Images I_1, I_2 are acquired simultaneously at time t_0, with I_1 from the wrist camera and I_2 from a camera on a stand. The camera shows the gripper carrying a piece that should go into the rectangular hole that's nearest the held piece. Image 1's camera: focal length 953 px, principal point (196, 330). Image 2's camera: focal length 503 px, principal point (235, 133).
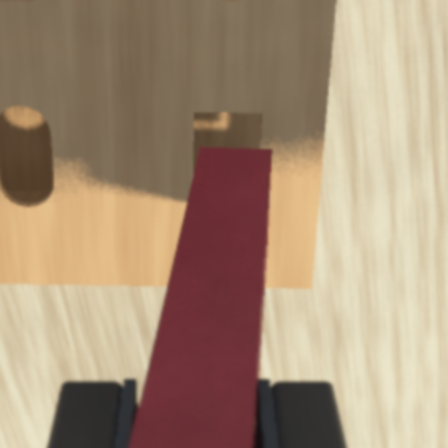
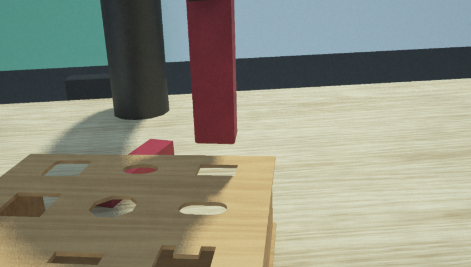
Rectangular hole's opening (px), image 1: (226, 161)
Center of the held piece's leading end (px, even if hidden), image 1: (235, 195)
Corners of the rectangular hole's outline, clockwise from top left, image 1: (193, 112), (262, 113), (257, 207), (192, 206)
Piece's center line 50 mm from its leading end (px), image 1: (217, 326)
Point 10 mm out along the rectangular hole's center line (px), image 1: (227, 178)
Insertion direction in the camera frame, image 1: [0.01, -0.52, 0.85]
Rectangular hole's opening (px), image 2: (217, 169)
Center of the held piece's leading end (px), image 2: (216, 139)
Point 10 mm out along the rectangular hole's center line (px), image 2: (216, 153)
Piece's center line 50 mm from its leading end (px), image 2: (212, 50)
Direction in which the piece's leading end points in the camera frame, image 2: [0.02, 0.91, 0.42]
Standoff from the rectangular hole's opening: 17.8 mm
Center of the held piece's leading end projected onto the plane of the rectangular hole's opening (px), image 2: (218, 168)
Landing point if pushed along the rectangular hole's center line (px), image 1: (233, 163)

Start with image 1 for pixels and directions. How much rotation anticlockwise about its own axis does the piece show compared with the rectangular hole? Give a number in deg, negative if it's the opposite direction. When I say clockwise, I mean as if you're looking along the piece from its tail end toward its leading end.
1

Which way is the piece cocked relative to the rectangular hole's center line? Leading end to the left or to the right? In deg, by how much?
Right, 5 degrees

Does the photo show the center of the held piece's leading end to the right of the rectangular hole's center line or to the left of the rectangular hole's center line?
Right

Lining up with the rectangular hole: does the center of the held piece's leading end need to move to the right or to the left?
Left

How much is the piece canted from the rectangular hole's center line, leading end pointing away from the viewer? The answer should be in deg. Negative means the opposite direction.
-1

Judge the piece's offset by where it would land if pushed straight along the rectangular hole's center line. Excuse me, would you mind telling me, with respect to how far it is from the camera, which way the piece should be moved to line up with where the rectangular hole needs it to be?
Nearer the camera

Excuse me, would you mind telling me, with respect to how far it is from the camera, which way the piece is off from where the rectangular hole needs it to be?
Too far from the camera
